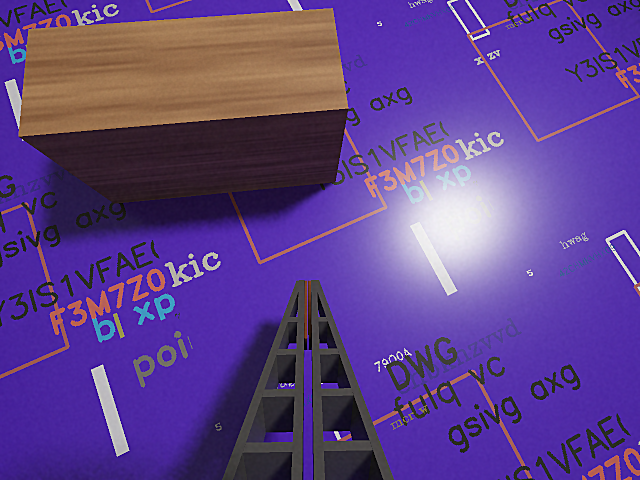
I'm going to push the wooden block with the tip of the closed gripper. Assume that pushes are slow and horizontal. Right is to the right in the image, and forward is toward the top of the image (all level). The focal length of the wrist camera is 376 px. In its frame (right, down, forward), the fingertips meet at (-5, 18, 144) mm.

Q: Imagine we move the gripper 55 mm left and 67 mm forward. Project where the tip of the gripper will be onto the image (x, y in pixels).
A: (178, 127)

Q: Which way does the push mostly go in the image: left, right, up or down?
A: up

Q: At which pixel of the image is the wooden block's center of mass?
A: (208, 119)

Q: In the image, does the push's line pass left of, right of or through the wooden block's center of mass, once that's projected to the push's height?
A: Left of it

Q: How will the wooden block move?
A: It slides, and turns clockwise by about 15° (seen from above).

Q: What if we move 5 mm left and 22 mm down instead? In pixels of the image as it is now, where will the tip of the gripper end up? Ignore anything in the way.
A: (295, 293)

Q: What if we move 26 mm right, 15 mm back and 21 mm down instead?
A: (367, 327)
